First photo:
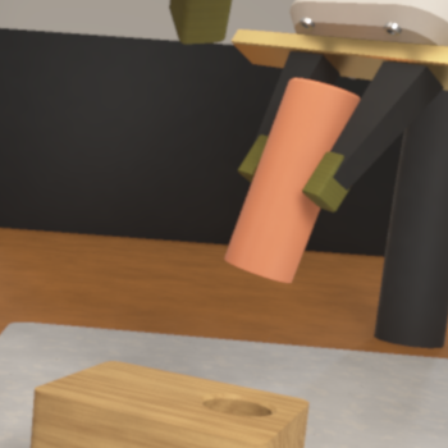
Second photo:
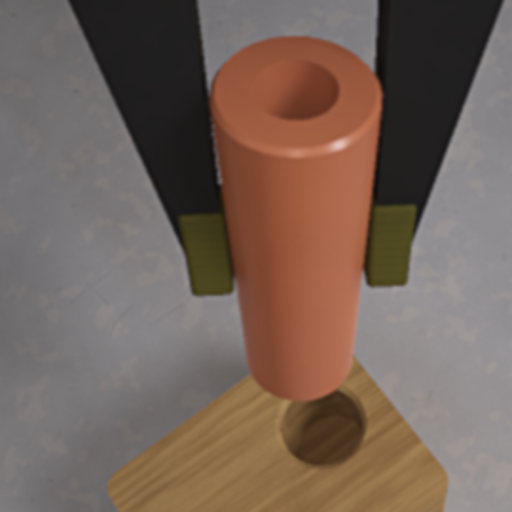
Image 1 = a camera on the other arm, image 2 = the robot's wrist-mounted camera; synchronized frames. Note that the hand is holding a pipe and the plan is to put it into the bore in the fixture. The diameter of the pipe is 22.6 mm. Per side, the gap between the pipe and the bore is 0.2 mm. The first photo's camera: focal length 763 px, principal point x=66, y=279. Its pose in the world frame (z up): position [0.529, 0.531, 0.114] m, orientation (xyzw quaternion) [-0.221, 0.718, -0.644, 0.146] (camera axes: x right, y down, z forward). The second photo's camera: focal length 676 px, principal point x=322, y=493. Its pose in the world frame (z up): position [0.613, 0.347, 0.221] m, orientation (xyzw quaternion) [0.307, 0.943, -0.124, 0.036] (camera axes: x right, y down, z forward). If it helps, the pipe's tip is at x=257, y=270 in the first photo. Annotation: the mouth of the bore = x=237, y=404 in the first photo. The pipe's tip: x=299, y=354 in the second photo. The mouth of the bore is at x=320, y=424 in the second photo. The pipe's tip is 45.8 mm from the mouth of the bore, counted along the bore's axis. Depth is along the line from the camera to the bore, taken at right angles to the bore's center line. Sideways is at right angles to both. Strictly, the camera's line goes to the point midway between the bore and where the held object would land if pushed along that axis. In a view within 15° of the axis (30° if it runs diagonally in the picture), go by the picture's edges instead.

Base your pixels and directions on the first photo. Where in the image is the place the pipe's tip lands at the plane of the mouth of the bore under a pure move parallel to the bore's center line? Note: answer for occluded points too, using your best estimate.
x=243, y=406
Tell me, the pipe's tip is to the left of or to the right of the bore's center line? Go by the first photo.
right
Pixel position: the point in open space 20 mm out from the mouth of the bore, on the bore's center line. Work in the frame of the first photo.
x=243, y=346
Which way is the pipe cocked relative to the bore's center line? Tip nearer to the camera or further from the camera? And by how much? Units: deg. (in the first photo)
further, 1 degree
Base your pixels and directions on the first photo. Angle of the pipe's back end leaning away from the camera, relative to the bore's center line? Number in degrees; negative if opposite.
-1
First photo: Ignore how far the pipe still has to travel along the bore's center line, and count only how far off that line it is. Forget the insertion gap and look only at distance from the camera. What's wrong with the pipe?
Too close to the camera.
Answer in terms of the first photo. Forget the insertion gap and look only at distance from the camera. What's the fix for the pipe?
Move it away from the camera.
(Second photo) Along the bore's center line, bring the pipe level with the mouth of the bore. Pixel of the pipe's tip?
x=328, y=422
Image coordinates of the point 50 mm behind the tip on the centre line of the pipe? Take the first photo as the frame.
x=313, y=121
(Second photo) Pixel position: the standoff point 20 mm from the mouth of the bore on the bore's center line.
x=308, y=399
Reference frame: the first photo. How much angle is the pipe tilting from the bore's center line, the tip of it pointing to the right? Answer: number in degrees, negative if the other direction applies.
-14
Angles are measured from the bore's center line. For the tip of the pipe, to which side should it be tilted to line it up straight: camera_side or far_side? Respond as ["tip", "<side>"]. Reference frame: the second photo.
["tip", "far_side"]
